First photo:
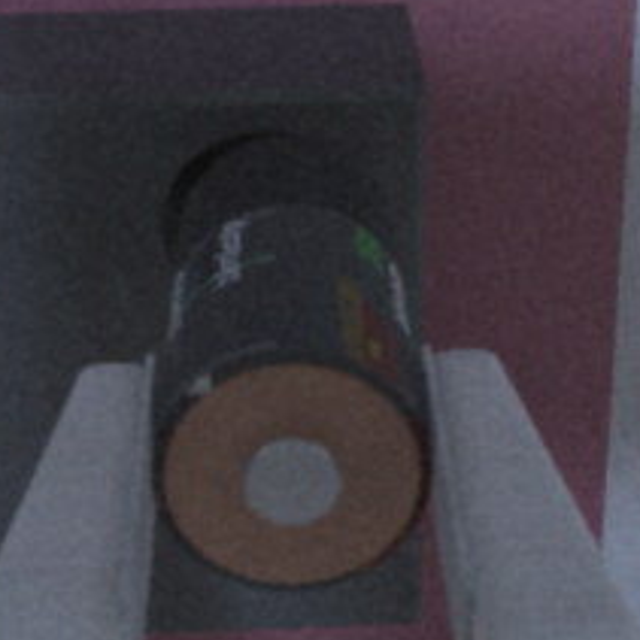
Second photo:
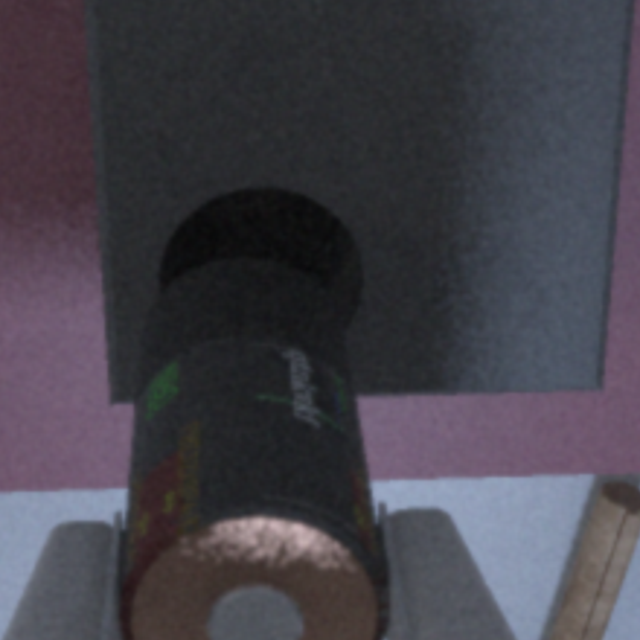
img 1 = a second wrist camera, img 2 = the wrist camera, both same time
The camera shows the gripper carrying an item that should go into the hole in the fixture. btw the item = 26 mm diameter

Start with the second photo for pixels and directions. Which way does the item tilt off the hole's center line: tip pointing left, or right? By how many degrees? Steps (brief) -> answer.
Tip at (242, 348)
50 mm back along its center line: (254, 619)
If it were straight, that would be at (251, 602)
The difference has a component of 2.1 px right
At about 10.55 px/mm, that's 2.1 / 10.55 = 0.2 mm
Its back end leans asin(0.2 / 50) = 0° that way
=> 0 degrees
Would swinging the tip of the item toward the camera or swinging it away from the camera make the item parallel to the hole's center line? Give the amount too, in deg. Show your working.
If it were straight, the item would be seen about 29° from end-on
It's seen about 31° from end-on
Its back end leans 31 - 29 = 2° away from the camera, so its tip points toward the camera
=> away, 2 degrees
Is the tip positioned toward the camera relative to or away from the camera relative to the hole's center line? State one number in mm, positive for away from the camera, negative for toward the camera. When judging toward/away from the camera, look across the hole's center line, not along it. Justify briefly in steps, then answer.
The second photo: tip at (242, 348), hole at (261, 281)
The first photo: tip at (286, 233), hole at (265, 226)
Let g be the gap along the axis, d the offset away from the second photo's camera, and s the offset to the right in the second photo
s ≈ -2.8 mm
In the second photo it looks 8.2 mm out along the axis: 0.44 g + 0.9 d + 0.01 s = 8.2
In the first photo it looks 1.0 mm out along the axis: 0.47 g - 0.88 d + 0.04 s = 1.0
Solving: g = 10.2 mm, d = 4.2 mm
=> +4.2
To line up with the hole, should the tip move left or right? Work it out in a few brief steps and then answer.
Tip at (242, 348), hole at (261, 281)
Gap along the axis ≈ 10.1 mm
Pushed straight in, it lands at (241, 311)
Its miss has a component of 21.2 px left
Scale that way ≈ 7.65 px/mm
Offset = 21.2 / 7.65 = 2.8 mm
=> right
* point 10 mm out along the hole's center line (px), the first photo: (265, 264)
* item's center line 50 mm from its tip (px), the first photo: (292, 477)
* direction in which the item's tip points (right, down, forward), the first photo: [-0.02, -0.32, 0.95]
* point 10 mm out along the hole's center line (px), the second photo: (263, 317)
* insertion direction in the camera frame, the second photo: [-0.03, -0.39, 0.92]
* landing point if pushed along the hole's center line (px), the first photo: (285, 195)
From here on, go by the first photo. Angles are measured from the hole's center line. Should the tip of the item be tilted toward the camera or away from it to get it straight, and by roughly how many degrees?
Toward the camera, 2°
